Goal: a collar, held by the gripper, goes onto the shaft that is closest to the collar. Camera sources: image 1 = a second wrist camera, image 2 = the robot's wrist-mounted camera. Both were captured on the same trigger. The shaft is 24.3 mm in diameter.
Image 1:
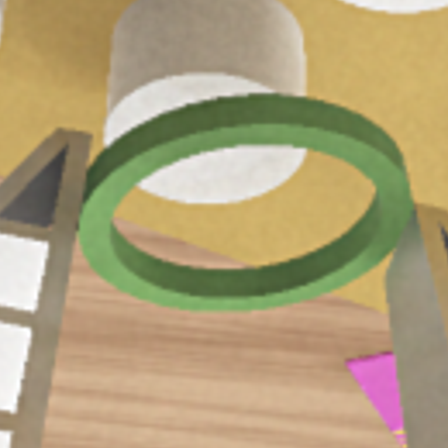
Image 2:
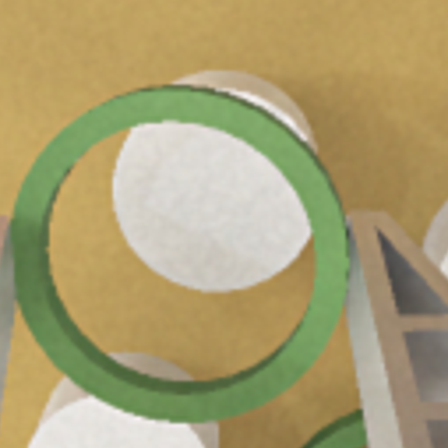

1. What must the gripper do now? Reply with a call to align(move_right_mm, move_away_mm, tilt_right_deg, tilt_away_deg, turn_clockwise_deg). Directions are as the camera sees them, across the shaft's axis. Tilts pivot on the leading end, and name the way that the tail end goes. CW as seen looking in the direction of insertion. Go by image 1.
align(-4.3, 3.4, -6, -2, 0)
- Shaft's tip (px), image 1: (205, 142)
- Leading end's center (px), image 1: (242, 197)
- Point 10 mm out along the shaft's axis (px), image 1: (204, 209)
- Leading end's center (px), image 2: (180, 252)
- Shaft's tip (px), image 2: (216, 192)
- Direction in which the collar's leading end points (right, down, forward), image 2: [0.20, -0.26, 0.94]
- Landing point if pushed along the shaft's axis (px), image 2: (187, 227)
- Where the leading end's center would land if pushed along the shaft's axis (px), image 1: (242, 124)
